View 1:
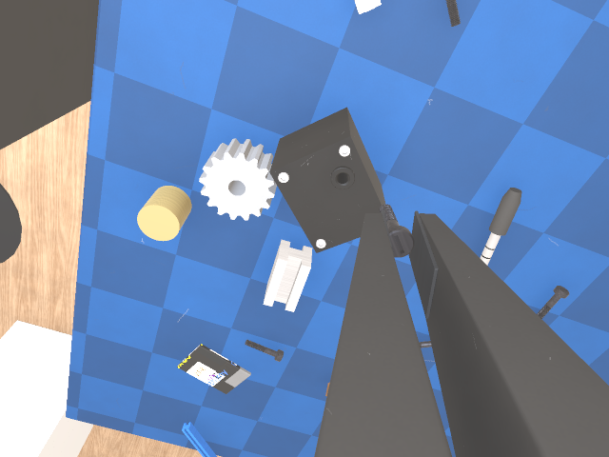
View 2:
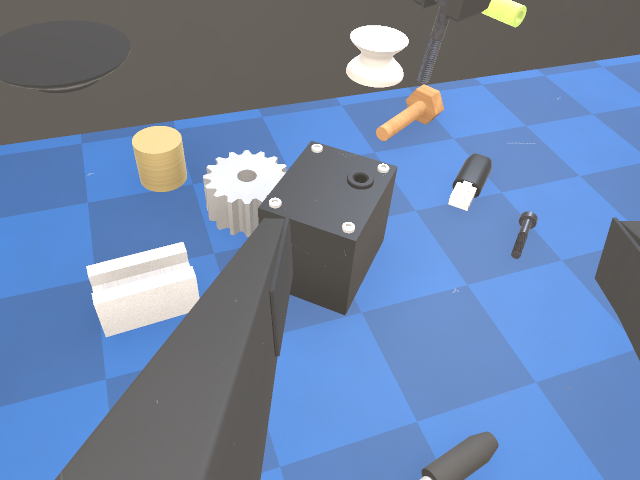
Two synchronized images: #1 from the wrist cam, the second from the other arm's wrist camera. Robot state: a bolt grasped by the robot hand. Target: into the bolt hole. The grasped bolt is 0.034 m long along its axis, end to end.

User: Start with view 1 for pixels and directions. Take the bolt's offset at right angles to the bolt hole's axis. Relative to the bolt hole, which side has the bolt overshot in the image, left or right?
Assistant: Right
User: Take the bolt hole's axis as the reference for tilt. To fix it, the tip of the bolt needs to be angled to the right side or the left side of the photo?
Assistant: It needs to be angled to the right side.
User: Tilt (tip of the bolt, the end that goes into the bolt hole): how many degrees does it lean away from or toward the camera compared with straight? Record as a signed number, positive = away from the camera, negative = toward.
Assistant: 11°
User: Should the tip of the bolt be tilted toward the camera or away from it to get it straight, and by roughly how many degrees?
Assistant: Toward the camera, 11°
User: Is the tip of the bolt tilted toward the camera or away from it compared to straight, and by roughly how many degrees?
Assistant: Away from the camera, 11°
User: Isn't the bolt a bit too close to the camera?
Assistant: Yes
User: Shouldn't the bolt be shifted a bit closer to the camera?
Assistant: No
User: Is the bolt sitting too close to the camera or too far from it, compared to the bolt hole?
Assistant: Too close
